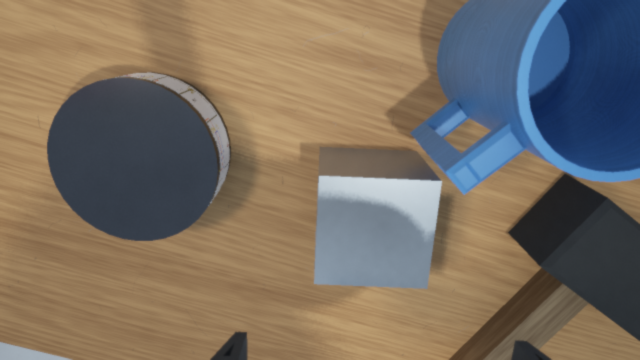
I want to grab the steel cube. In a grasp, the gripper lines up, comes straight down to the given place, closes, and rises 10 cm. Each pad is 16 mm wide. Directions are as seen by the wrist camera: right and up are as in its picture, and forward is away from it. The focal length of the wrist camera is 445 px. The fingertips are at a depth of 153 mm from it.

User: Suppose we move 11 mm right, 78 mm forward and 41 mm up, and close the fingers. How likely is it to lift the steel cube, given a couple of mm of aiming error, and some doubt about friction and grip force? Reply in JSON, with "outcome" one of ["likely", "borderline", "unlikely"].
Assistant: {"outcome": "likely"}

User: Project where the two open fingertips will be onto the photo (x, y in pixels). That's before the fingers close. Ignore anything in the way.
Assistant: (293, 215) and (468, 221)
